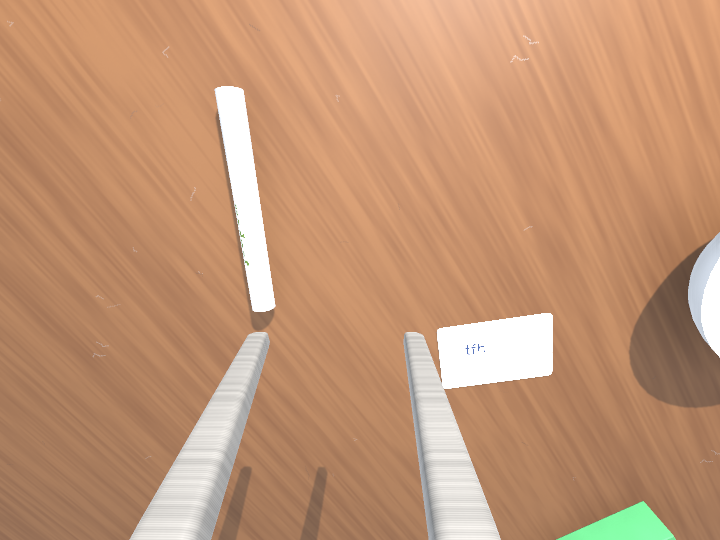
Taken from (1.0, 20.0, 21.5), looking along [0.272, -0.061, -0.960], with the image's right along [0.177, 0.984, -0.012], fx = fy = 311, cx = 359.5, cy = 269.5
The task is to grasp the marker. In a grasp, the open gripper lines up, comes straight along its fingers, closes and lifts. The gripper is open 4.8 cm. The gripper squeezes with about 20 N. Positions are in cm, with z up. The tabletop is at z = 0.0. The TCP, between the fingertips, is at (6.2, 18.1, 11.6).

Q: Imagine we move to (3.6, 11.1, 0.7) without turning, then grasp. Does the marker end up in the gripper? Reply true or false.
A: true

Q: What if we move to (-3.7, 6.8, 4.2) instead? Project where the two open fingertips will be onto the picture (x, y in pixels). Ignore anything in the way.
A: (50, 133) and (142, 132)

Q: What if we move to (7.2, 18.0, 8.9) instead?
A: (290, 328) and (396, 328)

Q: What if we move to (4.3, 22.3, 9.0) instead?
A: (375, 250) and (492, 250)

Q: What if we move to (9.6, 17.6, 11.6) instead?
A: (279, 417) and (403, 418)

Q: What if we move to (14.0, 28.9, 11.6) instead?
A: (578, 469) and (698, 470)

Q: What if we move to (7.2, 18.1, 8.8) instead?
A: (293, 329) and (399, 329)

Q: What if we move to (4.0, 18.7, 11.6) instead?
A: (268, 279) and (411, 279)

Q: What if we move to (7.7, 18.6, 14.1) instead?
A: (272, 421) and (437, 422)
